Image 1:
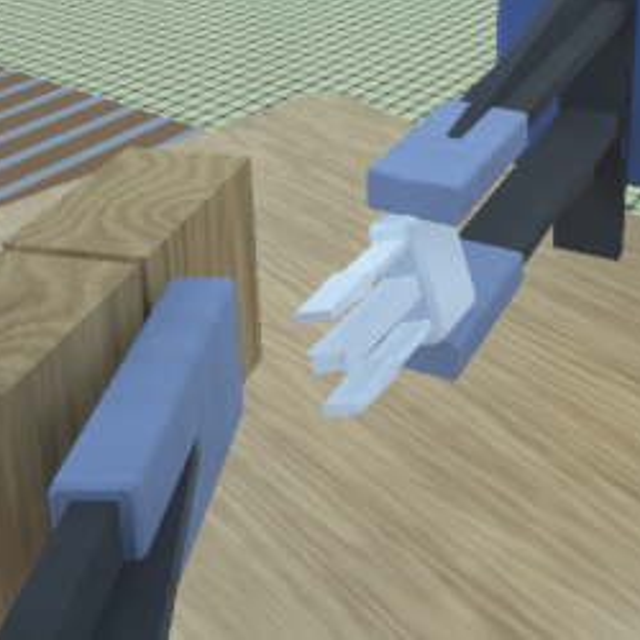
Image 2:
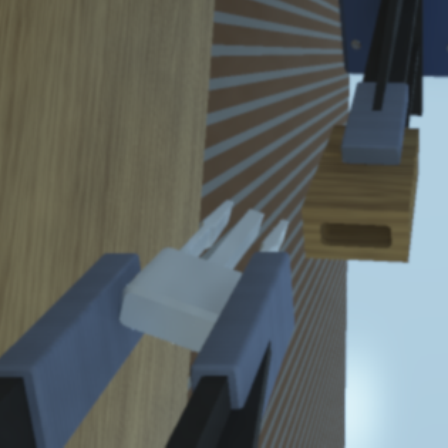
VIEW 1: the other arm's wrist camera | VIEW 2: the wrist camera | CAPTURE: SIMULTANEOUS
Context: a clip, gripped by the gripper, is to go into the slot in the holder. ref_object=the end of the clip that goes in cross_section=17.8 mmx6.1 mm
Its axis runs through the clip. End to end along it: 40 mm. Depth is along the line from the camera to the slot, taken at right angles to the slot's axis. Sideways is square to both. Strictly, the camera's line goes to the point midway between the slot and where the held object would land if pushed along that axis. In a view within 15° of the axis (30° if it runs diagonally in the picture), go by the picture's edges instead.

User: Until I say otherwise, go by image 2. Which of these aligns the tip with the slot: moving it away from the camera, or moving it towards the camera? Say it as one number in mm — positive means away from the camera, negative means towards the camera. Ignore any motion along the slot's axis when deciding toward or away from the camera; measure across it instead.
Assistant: 4.2
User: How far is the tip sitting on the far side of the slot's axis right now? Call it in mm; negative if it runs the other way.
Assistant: -4.2
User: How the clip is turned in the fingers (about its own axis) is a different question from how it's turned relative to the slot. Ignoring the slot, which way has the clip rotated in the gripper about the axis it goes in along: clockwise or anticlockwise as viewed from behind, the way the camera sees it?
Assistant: clockwise
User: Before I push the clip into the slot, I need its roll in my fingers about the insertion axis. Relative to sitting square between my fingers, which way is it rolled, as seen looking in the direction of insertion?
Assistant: Clockwise
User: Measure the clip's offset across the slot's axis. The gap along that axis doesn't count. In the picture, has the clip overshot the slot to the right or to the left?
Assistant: It has overshot to the left.
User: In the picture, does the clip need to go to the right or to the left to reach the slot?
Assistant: It needs to go to the right.
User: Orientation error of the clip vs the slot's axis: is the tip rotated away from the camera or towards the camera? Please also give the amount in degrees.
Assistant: away, 8°
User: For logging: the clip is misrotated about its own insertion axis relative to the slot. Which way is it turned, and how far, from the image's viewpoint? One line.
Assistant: clockwise 17 degrees
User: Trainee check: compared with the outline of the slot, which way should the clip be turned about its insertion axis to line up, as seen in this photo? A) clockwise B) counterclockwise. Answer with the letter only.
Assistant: B
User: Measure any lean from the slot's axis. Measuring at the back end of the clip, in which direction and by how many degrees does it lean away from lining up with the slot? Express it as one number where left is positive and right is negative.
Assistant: +6°
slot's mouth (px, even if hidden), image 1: (196, 253)
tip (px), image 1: (327, 364)
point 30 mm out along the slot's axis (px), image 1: (284, 161)
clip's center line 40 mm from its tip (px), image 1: (440, 248)
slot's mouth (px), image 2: (355, 235)
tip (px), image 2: (254, 221)
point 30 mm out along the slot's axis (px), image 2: (334, 321)
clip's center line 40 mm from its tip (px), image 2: (174, 324)
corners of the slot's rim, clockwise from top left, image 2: (319, 222), (391, 225), (391, 248), (321, 245)
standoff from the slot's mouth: 12.1 mm
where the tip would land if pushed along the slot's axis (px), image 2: (268, 192)
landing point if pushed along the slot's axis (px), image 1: (295, 416)
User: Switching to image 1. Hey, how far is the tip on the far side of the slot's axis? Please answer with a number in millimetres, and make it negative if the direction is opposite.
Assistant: 11.0
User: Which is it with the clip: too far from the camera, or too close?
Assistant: Too far from the camera, 11.0 mm.
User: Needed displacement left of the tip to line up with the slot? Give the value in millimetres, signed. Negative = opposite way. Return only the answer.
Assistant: 23.3
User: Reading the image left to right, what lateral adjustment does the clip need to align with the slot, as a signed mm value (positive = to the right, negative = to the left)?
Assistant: -23.3 mm
